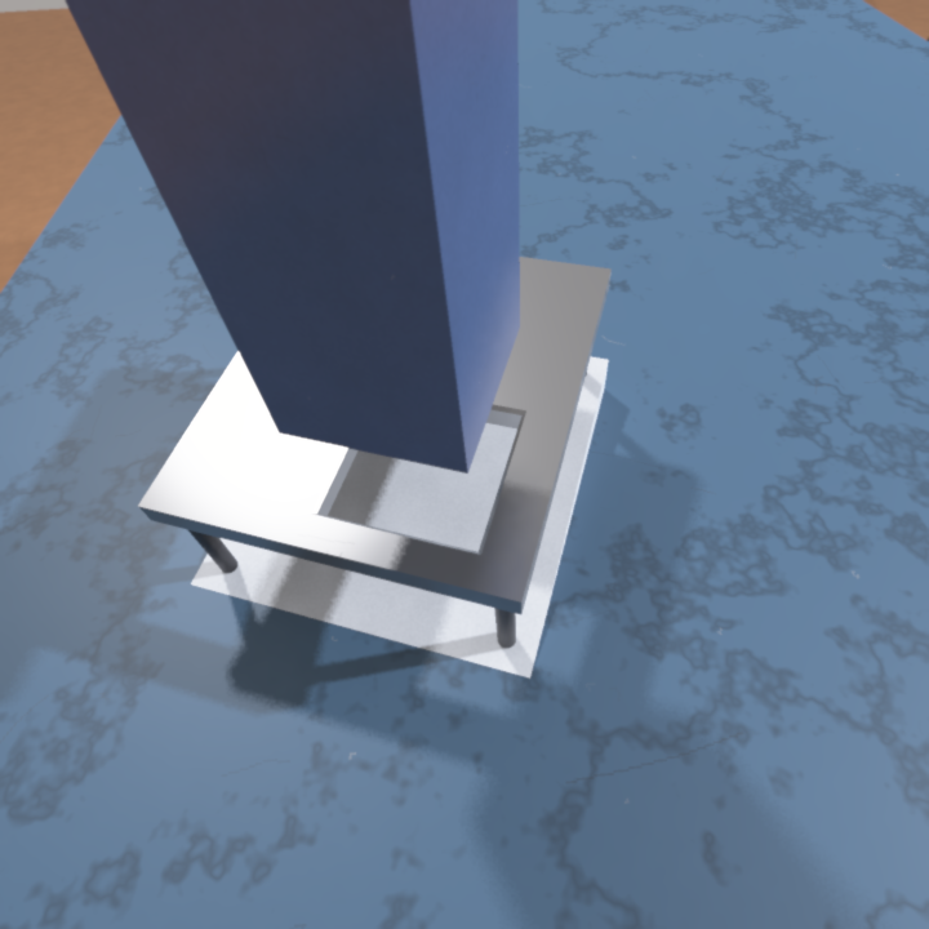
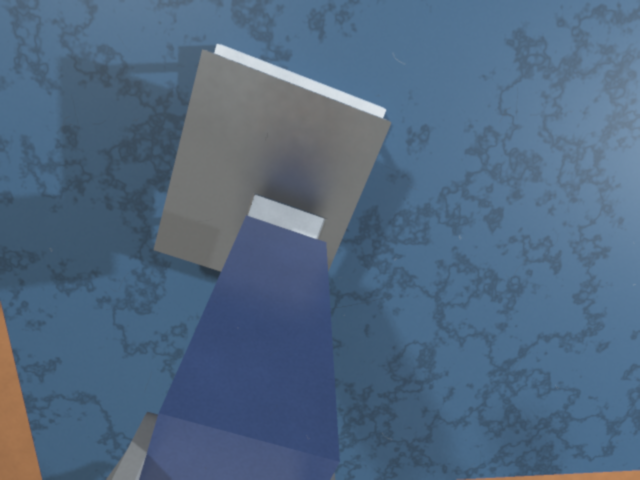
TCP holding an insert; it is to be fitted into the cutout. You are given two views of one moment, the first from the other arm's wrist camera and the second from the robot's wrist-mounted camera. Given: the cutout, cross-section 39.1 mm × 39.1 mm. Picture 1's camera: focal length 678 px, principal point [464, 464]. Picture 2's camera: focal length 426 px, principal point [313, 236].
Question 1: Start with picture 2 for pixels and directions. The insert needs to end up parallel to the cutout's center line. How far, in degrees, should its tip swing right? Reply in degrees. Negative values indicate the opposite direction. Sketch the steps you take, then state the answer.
Tip at [273, 264]
50 mm back along its center line: [261, 325]
If it were straight, that would be at [261, 325]
The difference has a component of 0.0 px right
At about 2.75 px/mm, that's 0.0 / 2.75 = 0.0 mm
Its rear end leans asin(0.0 / 50) = 0° that way
=> 0
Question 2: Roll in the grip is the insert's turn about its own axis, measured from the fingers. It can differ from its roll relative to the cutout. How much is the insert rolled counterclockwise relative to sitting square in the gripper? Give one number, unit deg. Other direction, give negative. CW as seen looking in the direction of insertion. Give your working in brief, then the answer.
Across its tip, its midline runs from [234, 251] to [312, 277]
Square in the fingers, that would run from [234, 251] to [312, 277]
So it's rolled about 0°
=> 0
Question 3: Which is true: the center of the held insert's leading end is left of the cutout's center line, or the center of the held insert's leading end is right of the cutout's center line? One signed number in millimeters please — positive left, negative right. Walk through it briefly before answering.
Tip at [273, 264], cutout at [278, 240]
Gap along the axis ≈ 29.5 mm
Pushed straight in, it lands at [278, 240]
Its miss has a component of 0.0 px right
Scale that way ≈ 1.87 px/mm
Offset = 0.0 / 1.87 = 0.0 mm
=> 0.0
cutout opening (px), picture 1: [422, 460]
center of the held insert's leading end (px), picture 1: [404, 377]
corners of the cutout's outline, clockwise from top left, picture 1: [375, 385], [521, 413], [478, 549], [315, 511]
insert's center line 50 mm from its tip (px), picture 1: [353, 143]
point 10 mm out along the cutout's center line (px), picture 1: [416, 435]
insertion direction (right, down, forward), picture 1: [0.07, 0.56, 0.82]
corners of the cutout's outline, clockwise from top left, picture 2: [254, 195], [325, 219], [300, 281], [233, 259]
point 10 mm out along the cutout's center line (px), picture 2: [277, 247]
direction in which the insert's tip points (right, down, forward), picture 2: [0.00, -0.38, 0.92]
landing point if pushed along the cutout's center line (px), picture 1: [422, 460]
